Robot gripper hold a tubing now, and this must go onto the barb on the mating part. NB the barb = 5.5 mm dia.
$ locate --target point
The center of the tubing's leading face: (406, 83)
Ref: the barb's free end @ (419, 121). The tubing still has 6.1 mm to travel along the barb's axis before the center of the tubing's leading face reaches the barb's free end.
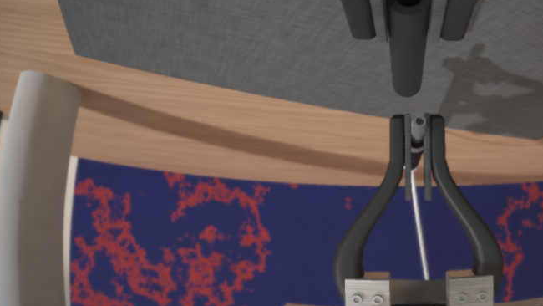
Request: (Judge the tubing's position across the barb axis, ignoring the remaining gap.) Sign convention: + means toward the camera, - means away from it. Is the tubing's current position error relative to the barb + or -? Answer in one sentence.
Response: The error is -.
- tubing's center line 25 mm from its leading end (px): (407, 53)
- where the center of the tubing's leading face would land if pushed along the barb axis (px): (406, 89)
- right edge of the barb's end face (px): (425, 121)

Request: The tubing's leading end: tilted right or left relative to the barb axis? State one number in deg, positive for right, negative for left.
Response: 0

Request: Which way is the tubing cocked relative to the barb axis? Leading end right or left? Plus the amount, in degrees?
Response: 0 degrees

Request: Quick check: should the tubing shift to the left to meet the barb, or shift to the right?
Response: It should shift to the right.

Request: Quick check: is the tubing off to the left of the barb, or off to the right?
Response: It's off to the left.

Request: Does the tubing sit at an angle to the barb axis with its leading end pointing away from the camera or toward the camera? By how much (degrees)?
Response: toward, 1 degree
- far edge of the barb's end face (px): (420, 115)
